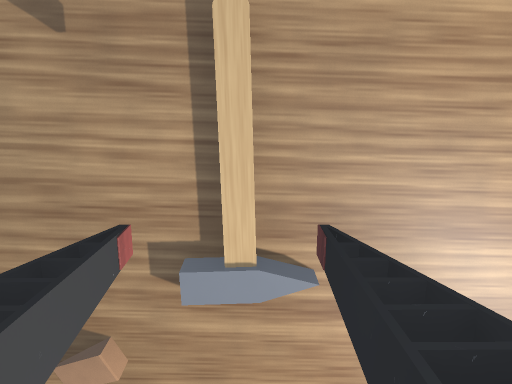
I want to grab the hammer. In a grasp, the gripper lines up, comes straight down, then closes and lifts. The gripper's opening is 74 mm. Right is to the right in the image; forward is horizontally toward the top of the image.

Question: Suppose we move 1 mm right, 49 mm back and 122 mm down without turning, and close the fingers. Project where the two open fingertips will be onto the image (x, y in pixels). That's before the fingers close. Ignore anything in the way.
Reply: (187, 244) and (288, 244)

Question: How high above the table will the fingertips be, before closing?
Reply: 6 mm

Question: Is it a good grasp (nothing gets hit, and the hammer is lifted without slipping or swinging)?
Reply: Yes

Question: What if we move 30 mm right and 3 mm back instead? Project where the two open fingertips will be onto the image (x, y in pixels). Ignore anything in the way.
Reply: (206, 247) and (389, 247)

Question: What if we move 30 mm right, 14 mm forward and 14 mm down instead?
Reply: (211, 196) and (383, 197)
